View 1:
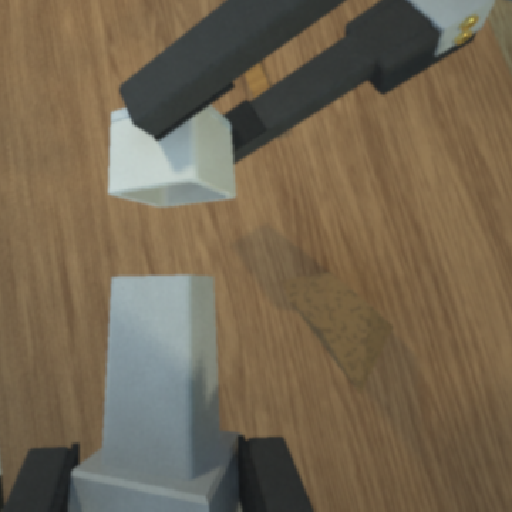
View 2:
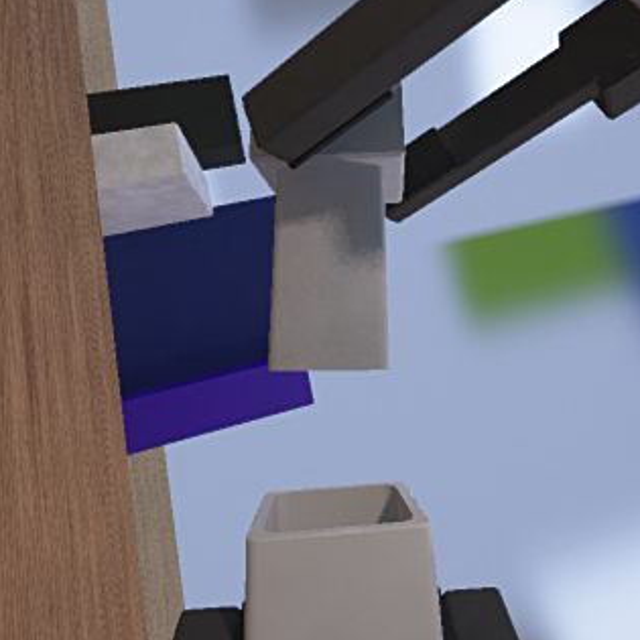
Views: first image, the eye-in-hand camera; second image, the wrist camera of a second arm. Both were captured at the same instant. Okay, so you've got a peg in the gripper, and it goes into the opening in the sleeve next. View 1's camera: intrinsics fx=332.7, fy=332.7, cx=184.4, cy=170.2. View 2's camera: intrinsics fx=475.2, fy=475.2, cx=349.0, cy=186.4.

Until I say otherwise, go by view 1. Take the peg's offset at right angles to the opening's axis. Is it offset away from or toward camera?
Away
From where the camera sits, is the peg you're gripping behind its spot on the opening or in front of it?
Behind
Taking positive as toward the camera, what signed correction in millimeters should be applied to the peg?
+1.5 mm
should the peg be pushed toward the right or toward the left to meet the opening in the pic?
toward the right
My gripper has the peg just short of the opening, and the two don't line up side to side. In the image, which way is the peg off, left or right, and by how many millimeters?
Left, 3.9 mm
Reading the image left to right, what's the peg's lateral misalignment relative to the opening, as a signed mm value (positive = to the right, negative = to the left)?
-3.9 mm
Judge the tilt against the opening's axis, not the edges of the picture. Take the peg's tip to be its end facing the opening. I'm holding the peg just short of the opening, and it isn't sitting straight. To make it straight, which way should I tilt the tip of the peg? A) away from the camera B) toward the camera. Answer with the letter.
B
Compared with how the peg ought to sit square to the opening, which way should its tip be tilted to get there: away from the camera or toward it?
Toward it
